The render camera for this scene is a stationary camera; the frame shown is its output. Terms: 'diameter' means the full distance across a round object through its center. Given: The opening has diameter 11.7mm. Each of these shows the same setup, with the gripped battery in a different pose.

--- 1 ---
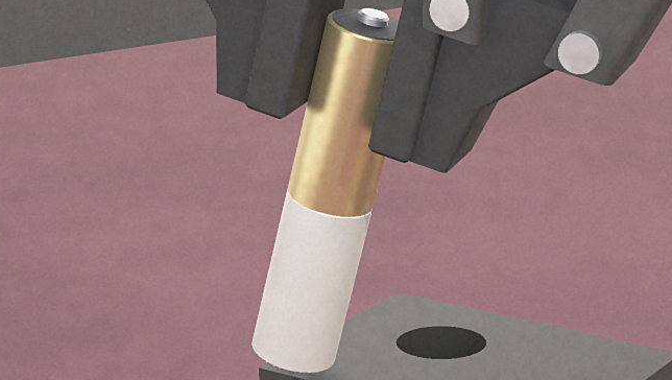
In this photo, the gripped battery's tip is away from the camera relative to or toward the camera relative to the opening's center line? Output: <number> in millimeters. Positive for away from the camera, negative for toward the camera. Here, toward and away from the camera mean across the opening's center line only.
-9.6
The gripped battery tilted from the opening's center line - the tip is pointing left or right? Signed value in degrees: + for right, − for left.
-13.3
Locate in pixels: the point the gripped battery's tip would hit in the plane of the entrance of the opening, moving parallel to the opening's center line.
[293, 372]
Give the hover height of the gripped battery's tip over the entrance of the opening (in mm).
2.5

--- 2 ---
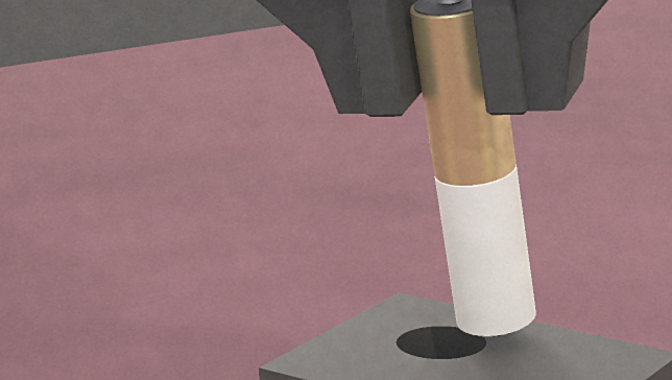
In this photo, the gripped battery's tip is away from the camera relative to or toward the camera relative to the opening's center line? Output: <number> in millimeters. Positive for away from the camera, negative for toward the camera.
+4.1
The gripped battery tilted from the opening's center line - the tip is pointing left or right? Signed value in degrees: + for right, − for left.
+7.8
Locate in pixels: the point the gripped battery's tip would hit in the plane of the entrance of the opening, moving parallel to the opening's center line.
[496, 331]
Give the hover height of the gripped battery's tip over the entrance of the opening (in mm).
1.6

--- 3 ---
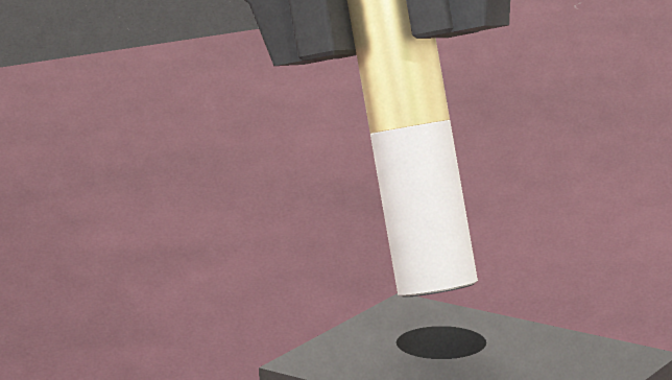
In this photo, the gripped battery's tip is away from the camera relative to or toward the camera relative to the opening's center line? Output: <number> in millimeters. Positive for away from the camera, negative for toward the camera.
+2.0
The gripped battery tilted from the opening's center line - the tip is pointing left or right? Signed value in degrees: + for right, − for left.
+9.9
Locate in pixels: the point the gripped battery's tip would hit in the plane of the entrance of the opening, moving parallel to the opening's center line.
[438, 336]
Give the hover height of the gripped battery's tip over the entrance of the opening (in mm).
6.4

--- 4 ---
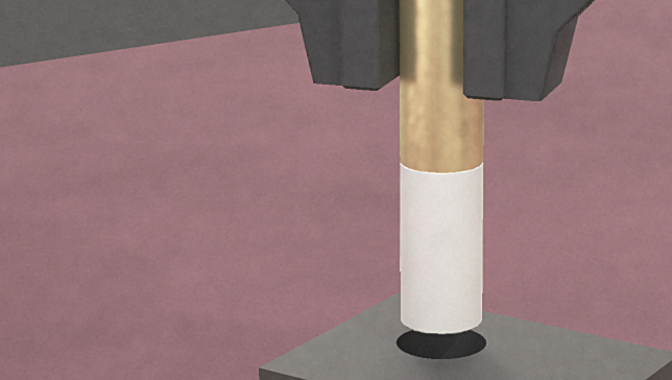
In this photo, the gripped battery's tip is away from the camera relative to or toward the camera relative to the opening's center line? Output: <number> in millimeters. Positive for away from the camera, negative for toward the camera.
0.0
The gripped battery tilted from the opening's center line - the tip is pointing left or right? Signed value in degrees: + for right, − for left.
0.0
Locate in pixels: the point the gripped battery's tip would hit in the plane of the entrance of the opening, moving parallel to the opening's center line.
[441, 342]
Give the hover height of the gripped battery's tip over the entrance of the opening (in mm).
2.9

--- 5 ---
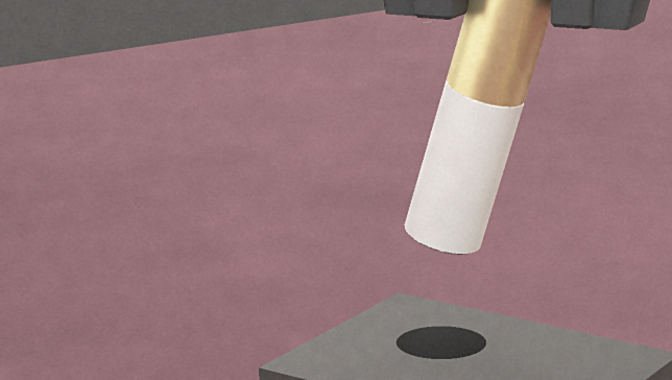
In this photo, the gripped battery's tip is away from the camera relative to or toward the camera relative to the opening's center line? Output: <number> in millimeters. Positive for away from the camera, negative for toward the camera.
+10.2
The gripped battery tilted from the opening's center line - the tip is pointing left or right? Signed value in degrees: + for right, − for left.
-15.1
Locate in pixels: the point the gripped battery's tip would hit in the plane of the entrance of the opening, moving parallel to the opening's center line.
[441, 314]
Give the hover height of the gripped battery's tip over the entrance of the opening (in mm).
10.8

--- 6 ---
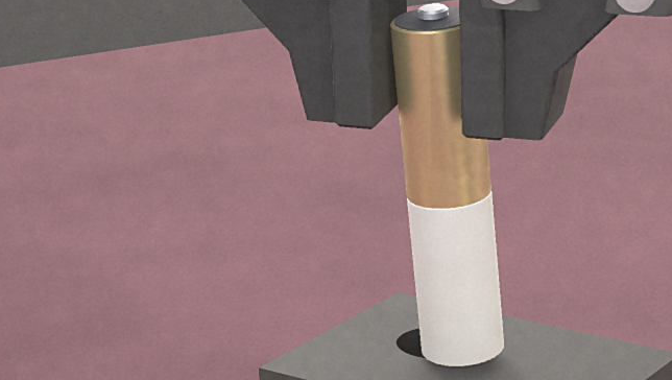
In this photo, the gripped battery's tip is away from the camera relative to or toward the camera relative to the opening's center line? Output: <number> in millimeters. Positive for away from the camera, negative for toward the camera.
-4.4
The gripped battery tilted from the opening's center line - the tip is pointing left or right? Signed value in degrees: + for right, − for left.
+4.9
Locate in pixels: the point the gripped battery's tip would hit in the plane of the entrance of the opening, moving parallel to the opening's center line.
[463, 355]
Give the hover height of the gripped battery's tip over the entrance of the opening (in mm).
0.7

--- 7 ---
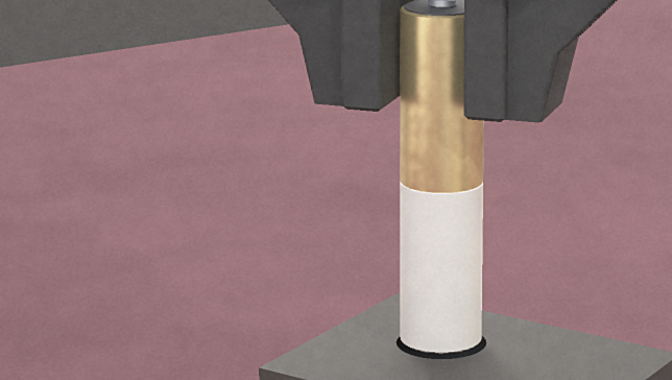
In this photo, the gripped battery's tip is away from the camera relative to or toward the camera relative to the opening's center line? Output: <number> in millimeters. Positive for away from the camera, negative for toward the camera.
+0.4
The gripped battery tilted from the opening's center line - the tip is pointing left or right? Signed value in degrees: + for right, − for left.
-0.2
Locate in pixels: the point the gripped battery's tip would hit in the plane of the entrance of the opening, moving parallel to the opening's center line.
[440, 341]
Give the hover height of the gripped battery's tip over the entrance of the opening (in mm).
0.2
